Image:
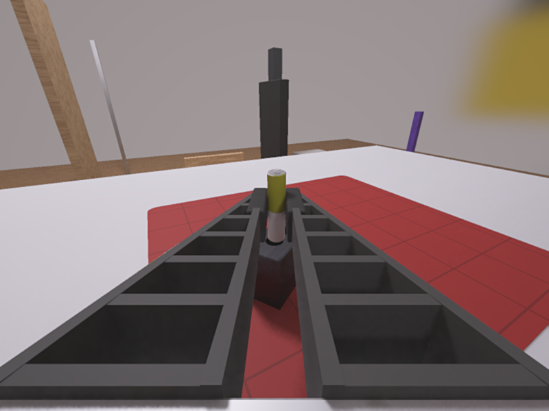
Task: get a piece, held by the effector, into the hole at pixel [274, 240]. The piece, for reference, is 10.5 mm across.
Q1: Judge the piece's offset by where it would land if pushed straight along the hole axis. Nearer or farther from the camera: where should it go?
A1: farther
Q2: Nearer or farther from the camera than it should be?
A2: nearer
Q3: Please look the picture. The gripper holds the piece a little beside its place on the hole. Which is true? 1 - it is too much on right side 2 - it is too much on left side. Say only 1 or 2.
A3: 1
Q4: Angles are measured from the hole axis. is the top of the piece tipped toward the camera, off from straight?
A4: yes
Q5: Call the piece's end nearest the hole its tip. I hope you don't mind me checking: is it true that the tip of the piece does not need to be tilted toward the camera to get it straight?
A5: No
